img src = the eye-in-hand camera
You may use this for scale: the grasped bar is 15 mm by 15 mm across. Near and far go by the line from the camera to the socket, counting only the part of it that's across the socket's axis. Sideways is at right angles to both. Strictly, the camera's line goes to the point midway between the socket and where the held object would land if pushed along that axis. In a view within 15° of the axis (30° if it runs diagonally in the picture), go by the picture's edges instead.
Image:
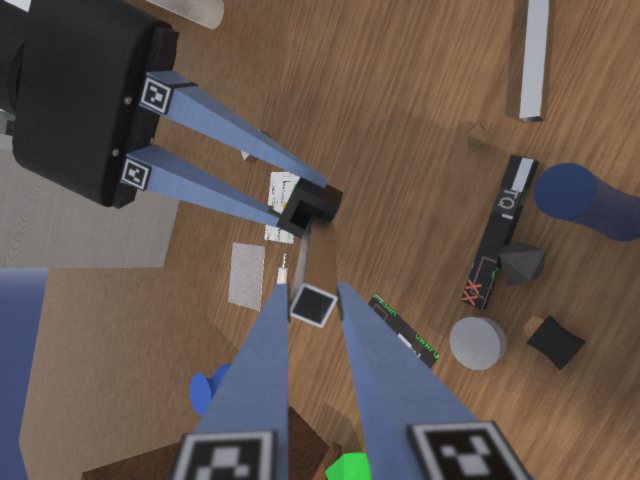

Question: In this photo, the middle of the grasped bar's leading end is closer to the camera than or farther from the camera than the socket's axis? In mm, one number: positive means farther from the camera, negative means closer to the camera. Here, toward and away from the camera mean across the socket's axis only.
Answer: 1.2

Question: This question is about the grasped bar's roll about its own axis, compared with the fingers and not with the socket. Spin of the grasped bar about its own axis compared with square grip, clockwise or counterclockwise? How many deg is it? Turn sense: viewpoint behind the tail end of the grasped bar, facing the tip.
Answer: 24° clockwise

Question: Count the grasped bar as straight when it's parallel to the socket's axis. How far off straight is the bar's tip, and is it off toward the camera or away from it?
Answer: 6°, away from the camera

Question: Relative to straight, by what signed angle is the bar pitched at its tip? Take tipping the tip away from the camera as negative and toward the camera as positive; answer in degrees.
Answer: -6°

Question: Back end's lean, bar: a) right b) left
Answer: a

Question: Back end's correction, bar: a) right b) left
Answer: b

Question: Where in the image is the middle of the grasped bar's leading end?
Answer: [318, 230]

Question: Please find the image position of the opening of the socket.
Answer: [306, 217]

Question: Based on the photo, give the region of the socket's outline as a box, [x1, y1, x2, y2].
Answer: [289, 200, 324, 233]

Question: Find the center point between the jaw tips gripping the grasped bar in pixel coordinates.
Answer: [311, 286]

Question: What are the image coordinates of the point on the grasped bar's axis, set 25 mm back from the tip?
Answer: [317, 244]

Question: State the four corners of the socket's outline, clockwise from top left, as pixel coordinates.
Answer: [300, 200], [324, 212], [313, 233], [289, 222]

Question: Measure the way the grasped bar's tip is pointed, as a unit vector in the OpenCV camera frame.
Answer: [0.02, -0.33, 0.94]

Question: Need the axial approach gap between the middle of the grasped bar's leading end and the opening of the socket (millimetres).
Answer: 9.5

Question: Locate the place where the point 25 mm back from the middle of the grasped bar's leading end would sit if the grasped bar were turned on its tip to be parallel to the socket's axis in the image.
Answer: [312, 247]

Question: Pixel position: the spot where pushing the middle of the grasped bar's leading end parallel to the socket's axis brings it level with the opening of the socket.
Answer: [320, 224]
